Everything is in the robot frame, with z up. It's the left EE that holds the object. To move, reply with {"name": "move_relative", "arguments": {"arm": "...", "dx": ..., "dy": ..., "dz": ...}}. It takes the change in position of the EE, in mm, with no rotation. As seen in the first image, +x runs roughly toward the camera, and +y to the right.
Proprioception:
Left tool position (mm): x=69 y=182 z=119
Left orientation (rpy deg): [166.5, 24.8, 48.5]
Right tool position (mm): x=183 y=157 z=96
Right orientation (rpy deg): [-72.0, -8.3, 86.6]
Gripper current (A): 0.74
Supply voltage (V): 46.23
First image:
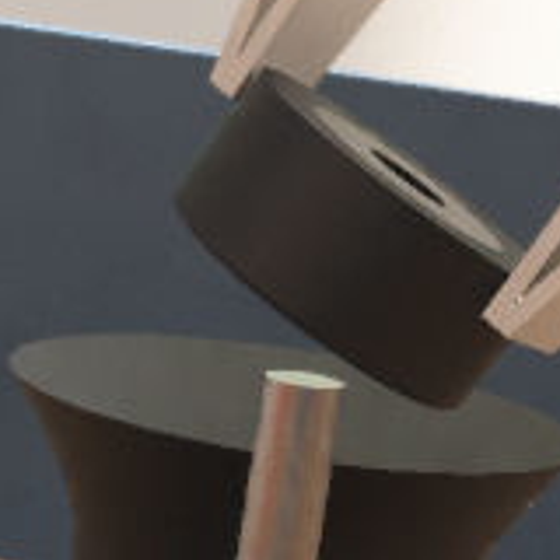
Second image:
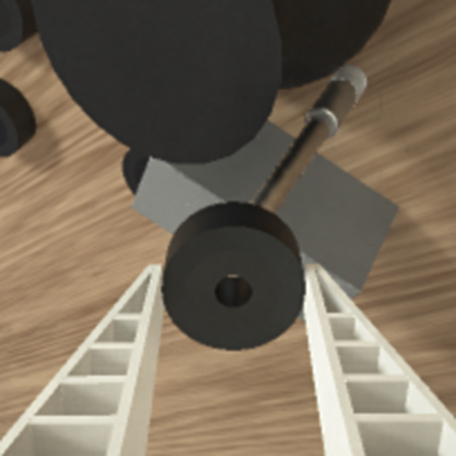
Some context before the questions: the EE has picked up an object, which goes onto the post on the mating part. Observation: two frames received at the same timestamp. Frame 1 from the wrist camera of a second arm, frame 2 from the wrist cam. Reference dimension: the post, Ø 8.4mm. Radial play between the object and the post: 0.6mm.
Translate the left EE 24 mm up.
{"name": "move_relative", "arguments": {"arm": "left", "dx": 0, "dy": 0, "dz": 24}}
